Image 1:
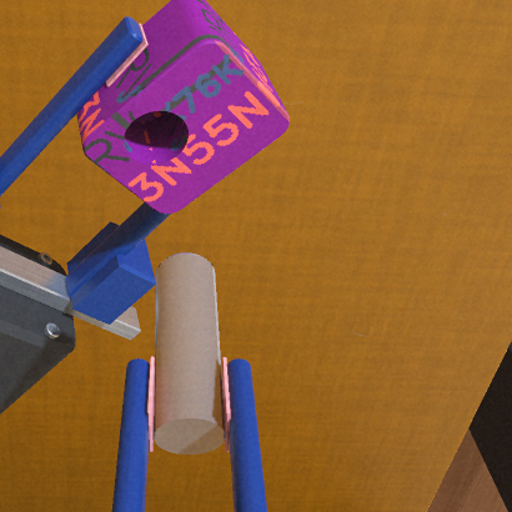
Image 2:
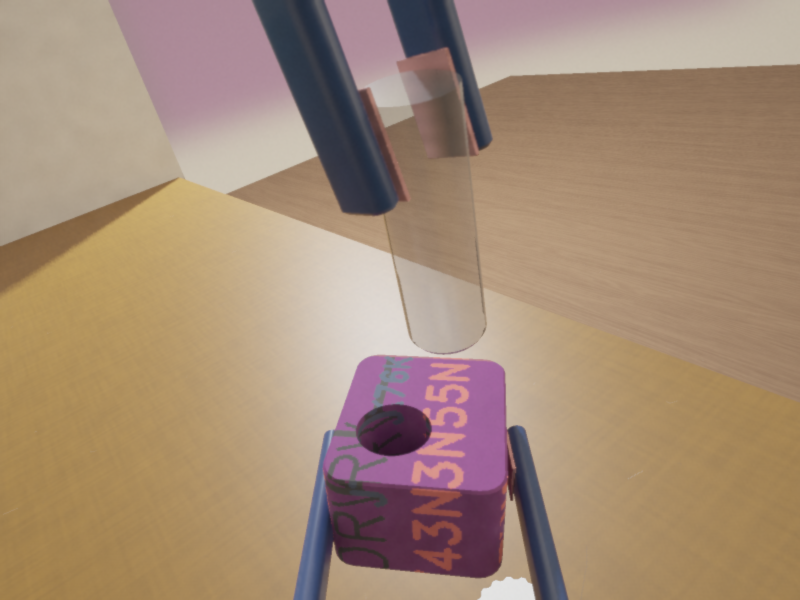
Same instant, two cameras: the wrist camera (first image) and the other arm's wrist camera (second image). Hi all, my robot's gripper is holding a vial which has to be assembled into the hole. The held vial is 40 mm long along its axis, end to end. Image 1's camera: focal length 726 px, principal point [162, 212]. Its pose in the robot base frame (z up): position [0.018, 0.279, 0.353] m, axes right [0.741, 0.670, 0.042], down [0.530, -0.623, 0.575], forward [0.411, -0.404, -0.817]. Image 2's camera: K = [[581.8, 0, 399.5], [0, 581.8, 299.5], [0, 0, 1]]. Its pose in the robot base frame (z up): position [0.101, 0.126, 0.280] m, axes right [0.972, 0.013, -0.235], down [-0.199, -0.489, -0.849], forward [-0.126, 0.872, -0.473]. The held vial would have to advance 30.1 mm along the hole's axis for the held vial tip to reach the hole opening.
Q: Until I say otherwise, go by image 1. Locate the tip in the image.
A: [185, 270]

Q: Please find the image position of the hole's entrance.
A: [156, 138]

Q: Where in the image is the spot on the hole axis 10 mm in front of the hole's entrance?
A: [164, 164]

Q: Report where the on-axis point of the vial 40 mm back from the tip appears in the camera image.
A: [189, 434]

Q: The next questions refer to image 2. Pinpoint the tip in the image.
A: [447, 330]

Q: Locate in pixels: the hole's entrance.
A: [393, 428]

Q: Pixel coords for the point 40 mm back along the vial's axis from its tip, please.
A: [409, 90]

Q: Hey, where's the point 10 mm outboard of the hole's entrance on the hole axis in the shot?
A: [391, 390]

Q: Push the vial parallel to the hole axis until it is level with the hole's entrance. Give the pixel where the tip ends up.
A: [448, 462]

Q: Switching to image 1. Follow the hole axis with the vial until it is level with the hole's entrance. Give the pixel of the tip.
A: [160, 184]

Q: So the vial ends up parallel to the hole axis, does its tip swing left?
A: yes

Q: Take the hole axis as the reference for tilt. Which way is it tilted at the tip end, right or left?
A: right

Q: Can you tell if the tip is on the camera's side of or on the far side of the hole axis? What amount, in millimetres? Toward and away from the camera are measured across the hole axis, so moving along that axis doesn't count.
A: far side, 14.5 mm

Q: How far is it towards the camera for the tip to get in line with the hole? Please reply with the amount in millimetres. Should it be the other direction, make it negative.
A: +14.5

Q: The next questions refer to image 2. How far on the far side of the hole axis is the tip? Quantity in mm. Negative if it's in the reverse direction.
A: -10.1

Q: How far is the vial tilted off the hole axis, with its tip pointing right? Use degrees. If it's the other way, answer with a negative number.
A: +7

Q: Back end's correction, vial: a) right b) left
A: a
